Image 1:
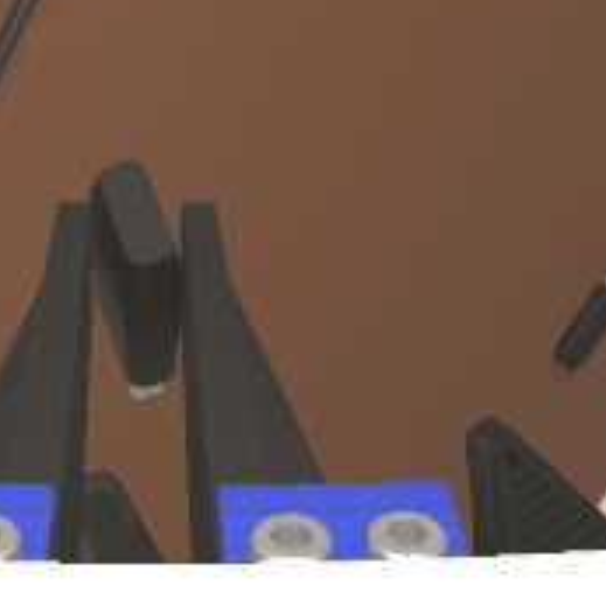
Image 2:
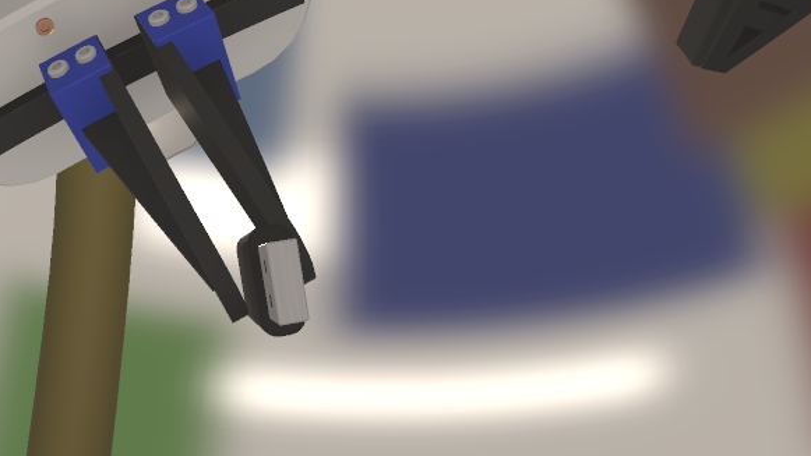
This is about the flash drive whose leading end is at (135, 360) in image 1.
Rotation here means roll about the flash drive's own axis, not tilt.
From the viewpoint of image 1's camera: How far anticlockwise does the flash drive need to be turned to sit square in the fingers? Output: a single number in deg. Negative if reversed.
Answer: -19
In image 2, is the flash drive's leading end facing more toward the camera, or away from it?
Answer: Toward
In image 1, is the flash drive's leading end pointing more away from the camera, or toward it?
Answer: Away
